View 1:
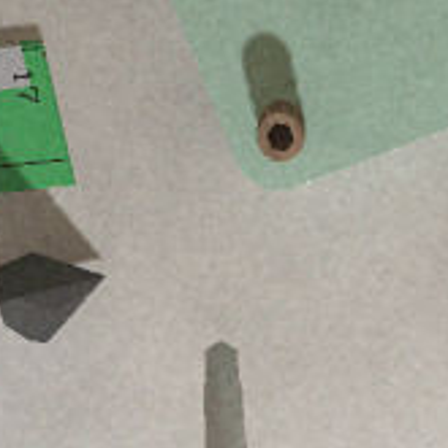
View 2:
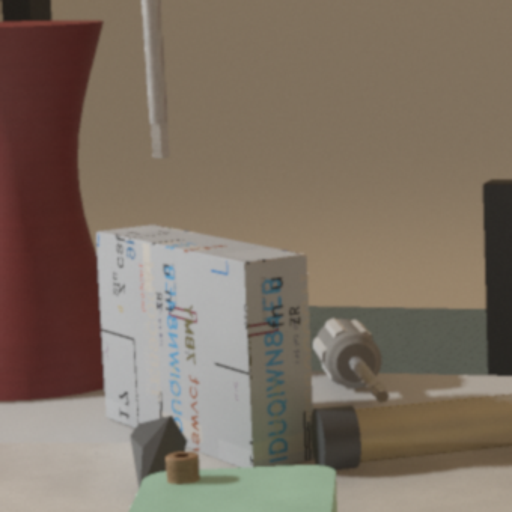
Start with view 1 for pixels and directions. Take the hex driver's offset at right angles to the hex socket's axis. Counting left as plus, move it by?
-4.0 mm
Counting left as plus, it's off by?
4.0 mm
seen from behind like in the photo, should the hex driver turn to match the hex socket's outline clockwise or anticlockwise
anticlockwise
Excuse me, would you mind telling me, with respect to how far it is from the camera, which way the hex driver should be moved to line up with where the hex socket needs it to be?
Nearer the camera
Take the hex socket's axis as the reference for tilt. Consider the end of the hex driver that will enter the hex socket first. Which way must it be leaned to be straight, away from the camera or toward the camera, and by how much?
Toward the camera, 3°
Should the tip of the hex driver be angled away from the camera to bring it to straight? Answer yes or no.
no
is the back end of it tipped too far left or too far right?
right
